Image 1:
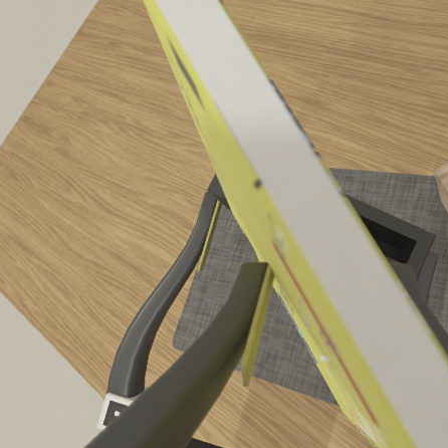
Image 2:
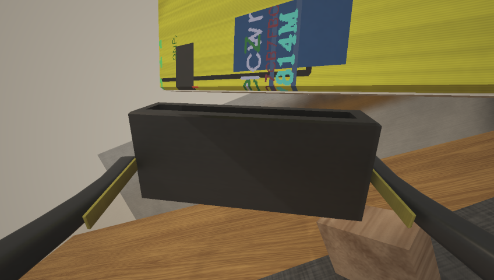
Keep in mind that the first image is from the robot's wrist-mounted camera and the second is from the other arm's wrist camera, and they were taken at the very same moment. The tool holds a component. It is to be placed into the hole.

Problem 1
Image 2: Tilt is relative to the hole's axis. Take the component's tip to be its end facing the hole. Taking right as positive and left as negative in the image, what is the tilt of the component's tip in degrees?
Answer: -2°
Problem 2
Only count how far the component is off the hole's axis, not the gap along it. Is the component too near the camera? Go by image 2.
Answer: Yes
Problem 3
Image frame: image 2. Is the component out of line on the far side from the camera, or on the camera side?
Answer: On the camera side, 39.3 mm.
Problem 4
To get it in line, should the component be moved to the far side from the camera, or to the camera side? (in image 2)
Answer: To the far side from the camera, 39.3 mm.
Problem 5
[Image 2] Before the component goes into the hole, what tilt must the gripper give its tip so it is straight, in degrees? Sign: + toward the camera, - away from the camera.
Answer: -9°
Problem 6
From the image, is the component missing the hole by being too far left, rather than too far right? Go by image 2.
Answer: No
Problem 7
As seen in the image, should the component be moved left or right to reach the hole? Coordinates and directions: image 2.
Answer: Left
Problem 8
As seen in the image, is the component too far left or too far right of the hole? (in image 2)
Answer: Too far right
